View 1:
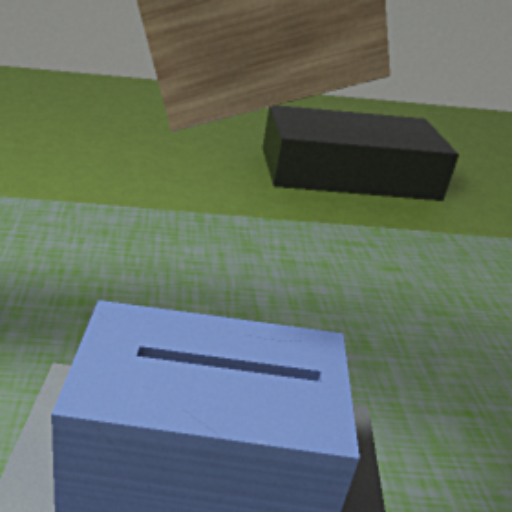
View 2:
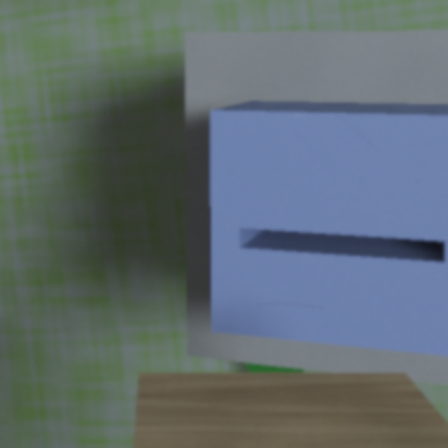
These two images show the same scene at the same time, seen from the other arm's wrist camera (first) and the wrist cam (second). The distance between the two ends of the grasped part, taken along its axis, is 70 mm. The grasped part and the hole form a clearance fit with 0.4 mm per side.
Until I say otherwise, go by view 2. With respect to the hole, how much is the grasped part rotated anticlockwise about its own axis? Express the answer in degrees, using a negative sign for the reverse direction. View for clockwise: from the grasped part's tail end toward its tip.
0

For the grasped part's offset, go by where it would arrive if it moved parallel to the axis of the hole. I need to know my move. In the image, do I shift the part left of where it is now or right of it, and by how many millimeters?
Right of it, 0.9 mm

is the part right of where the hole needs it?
no

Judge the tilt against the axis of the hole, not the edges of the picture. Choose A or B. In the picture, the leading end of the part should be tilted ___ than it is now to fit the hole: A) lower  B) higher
B

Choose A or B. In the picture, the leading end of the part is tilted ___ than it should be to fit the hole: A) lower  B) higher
A

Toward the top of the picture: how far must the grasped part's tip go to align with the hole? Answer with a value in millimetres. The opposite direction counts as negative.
10.7

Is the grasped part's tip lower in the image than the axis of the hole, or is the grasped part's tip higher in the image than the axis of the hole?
Lower

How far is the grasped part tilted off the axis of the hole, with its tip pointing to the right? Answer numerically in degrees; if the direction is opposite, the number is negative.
-20

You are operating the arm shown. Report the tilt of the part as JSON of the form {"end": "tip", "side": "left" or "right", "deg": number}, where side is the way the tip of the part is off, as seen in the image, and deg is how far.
{"end": "tip", "side": "left", "deg": 20}
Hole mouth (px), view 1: [229, 363]
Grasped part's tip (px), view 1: [276, 102]
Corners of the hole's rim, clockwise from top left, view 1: [139, 346], [321, 371], [322, 381], [136, 356]
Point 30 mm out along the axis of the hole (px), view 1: [251, 232]
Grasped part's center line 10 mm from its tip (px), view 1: [266, 43]
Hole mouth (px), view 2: [338, 244]
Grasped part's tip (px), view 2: [272, 384]
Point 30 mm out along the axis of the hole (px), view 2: [306, 280]
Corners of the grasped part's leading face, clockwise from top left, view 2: [138, 372], [405, 372], [405, 395], [138, 395]
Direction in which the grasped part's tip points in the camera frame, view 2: [0.00, 0.07, 1.00]
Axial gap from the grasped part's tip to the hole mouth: 50.4 mm
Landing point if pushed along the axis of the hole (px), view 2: [334, 298]
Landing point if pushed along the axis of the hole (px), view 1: [236, 338]

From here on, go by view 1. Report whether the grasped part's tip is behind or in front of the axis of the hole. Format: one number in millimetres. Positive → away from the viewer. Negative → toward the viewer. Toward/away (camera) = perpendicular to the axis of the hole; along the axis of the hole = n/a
10.7
